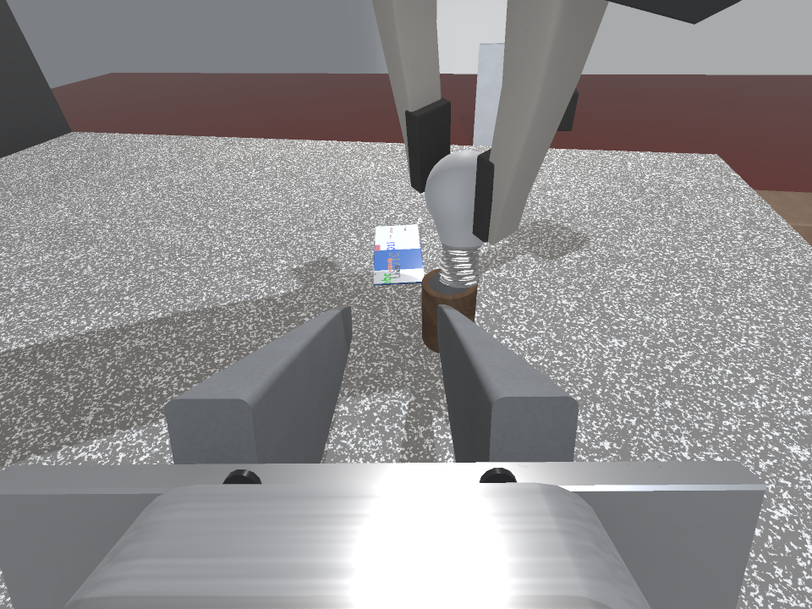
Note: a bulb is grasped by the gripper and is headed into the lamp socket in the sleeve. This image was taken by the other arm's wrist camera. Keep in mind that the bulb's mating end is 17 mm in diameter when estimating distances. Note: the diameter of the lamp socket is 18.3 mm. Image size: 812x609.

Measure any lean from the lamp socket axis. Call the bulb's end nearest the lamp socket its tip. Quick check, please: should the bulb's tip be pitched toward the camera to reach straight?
No
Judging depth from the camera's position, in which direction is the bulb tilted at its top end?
Away from the camera's position
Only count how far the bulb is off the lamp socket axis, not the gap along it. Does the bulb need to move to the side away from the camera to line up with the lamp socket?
Yes
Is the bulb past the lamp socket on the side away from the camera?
No
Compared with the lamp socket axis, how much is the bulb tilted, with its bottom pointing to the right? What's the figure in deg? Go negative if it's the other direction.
-1
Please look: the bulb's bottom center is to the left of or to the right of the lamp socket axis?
right
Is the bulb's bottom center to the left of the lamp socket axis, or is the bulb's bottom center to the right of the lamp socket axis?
right
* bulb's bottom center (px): (459, 281)
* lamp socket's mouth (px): (449, 282)
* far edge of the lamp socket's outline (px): (450, 270)
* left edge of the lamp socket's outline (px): (428, 281)
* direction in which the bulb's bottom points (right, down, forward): [-0.01, 0.91, 0.41]
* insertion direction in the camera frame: [0.03, 0.78, 0.62]
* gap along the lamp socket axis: 0.005 m
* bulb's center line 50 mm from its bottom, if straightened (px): (465, 162)
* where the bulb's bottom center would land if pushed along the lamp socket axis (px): (458, 290)
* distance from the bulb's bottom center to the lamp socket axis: 0.007 m
